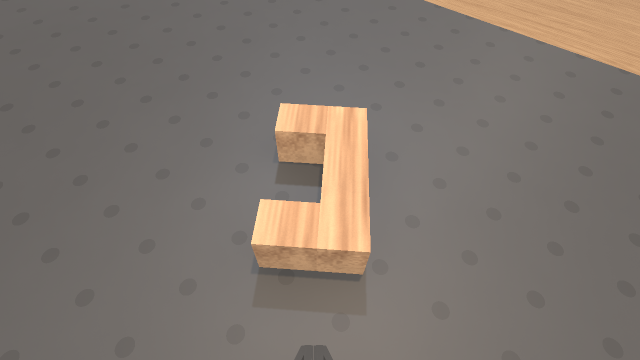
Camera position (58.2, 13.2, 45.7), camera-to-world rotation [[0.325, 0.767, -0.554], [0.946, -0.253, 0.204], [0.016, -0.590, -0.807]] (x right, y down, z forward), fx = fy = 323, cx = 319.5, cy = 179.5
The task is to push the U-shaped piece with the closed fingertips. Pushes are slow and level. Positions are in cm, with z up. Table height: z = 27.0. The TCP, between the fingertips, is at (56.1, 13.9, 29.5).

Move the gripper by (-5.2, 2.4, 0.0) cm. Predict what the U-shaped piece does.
It slides along with almost no turn.

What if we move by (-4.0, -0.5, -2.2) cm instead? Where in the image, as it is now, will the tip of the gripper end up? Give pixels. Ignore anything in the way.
(282, 288)
